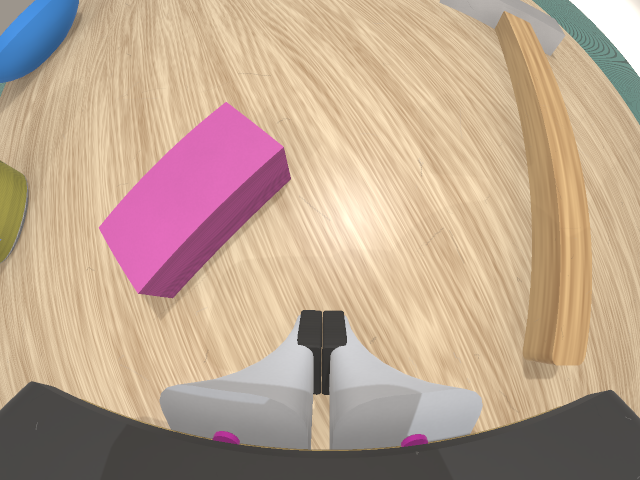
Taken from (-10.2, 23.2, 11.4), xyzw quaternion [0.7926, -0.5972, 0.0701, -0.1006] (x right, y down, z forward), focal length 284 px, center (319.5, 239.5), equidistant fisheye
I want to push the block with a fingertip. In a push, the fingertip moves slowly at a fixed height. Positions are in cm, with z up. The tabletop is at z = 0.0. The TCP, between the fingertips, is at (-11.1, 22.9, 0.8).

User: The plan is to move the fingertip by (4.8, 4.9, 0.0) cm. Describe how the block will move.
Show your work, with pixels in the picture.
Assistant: The push goes from (322, 333) to (241, 185).
In the picture, it goes mostly up.
The center of mass is at (193, 200). Projected to the push's height, it's at (198, 205).
The push's line passes right of the center of mass.
Pushing up, right of the center of mass, turns it counterclockwise.
Answer: It slides, and turns counterclockwise by about 25° (seen from above).

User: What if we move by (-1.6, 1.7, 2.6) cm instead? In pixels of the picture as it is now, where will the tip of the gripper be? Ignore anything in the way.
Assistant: (249, 375)

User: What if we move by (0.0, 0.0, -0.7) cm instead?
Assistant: (322, 332)
